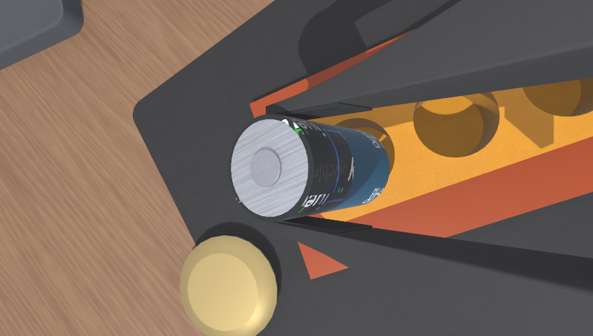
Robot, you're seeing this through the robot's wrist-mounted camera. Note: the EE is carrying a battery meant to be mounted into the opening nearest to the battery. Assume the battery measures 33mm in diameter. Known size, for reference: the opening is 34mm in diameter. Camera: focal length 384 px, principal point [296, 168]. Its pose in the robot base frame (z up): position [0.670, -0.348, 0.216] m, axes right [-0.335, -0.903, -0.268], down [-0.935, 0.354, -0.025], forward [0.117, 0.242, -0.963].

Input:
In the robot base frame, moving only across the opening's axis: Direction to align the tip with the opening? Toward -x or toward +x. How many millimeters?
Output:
+x, 5.2 mm
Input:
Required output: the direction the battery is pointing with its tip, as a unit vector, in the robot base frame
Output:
[-0.09, -0.30, -0.95]
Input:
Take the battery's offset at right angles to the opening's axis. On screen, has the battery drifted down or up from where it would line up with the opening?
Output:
Down
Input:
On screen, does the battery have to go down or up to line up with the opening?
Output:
Up
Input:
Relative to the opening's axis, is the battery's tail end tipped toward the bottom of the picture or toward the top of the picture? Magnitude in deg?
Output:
Down, 1°
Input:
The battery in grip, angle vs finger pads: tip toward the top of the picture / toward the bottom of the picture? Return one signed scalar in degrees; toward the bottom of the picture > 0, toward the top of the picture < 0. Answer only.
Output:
0
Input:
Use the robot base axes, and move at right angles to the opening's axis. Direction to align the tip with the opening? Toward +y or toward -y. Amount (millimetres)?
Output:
-y, 2.4 mm
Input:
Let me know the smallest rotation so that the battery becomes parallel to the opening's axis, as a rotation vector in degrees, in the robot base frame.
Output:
[18, -5, 0]
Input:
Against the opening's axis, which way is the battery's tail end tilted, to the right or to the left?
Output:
Left
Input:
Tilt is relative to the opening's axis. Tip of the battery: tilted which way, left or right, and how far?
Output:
18° to the right
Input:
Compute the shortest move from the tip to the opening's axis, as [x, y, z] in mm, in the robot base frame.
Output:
[5.2, -2.4, 0.0]
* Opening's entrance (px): [355, 155]
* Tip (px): [353, 168]
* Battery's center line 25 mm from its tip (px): [325, 168]
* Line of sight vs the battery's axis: 25°
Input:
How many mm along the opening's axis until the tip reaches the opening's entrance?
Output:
Unclear when looking along the axis: probably 0 to 11 mm. A look from the side would settle it.
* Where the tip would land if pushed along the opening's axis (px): [355, 168]
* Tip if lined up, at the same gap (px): [354, 154]
